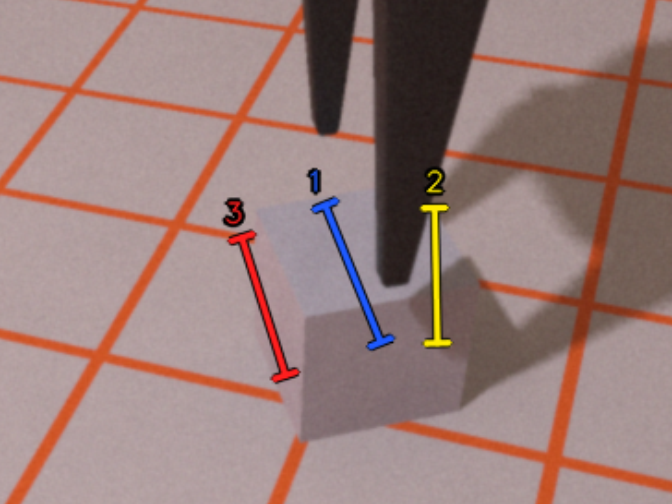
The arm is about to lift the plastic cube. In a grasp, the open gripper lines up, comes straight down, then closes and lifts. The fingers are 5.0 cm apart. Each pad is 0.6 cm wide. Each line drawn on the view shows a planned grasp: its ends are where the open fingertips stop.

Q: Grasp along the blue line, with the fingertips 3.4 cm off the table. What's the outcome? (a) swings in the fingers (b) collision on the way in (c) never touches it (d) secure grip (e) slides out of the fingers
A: d
